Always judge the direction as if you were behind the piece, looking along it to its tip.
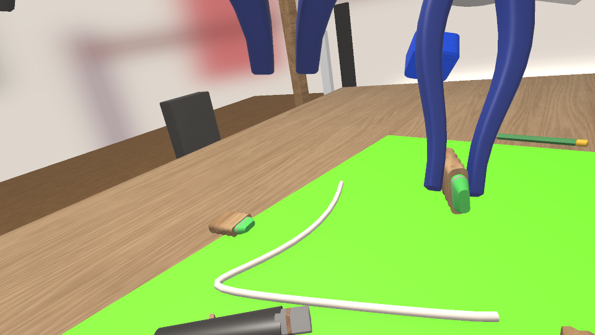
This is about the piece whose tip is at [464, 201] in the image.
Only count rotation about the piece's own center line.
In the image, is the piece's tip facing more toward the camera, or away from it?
toward

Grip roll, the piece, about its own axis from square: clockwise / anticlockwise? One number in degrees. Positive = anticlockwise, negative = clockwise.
-21
